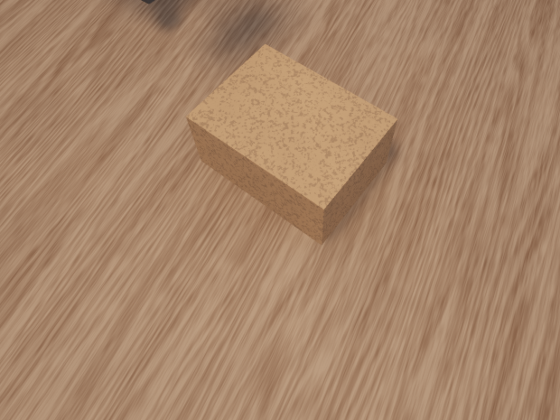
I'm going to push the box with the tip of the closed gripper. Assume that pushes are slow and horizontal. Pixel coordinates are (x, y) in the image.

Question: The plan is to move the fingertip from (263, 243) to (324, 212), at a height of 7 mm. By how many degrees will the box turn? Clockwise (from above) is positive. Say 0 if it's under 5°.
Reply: -30

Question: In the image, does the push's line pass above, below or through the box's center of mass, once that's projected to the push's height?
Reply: Below it

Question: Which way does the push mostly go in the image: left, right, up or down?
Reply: right
